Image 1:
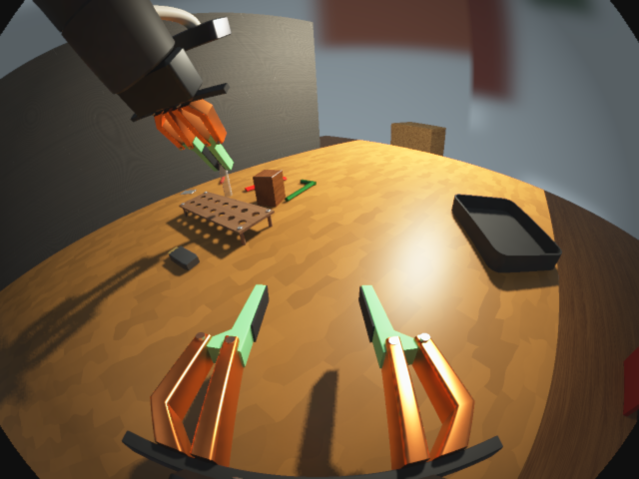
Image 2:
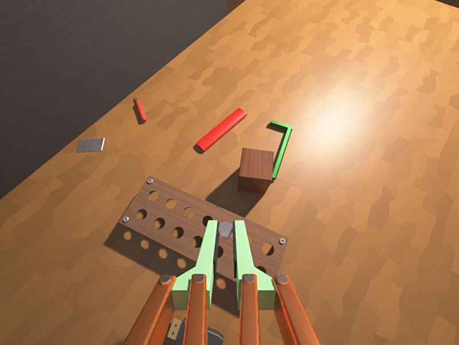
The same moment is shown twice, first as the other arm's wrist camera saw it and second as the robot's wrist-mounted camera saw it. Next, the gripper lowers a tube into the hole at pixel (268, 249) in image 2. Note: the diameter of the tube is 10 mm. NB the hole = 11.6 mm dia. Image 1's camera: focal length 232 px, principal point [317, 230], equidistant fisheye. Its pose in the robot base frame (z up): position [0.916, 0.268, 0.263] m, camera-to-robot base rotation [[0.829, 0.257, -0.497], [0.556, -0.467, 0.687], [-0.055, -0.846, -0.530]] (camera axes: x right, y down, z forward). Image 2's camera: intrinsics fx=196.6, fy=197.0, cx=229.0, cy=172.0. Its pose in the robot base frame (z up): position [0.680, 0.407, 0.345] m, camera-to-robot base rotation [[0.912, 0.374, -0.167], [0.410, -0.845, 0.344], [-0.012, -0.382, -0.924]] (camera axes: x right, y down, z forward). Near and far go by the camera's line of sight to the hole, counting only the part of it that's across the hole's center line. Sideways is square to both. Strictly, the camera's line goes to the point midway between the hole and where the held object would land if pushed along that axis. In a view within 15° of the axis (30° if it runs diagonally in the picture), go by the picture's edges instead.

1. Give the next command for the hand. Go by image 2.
Move the tube 40.2 mm right and 11.8 mm toward the bottom of the picture. Then slide it straight in.

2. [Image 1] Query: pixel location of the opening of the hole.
[255, 214]

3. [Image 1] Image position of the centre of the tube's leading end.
[228, 195]

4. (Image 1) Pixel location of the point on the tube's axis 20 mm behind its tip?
[225, 181]

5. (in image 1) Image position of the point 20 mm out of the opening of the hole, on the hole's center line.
[252, 199]

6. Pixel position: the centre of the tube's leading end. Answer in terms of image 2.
[226, 234]

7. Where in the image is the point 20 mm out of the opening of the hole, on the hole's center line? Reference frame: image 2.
[272, 248]

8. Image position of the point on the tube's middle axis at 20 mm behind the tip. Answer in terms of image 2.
[226, 232]

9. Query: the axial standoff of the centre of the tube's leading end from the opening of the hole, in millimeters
20.1 mm

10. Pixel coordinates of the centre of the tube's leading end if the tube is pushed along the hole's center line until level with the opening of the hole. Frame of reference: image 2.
[227, 236]

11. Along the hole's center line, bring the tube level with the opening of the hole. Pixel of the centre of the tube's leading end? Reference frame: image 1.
[231, 209]

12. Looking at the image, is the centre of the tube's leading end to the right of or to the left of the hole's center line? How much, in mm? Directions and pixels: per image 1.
left, 28.1 mm

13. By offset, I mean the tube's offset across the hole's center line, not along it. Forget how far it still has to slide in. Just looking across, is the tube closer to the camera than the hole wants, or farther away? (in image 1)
farther away

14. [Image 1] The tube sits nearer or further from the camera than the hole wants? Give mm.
Further, 31.1 mm.
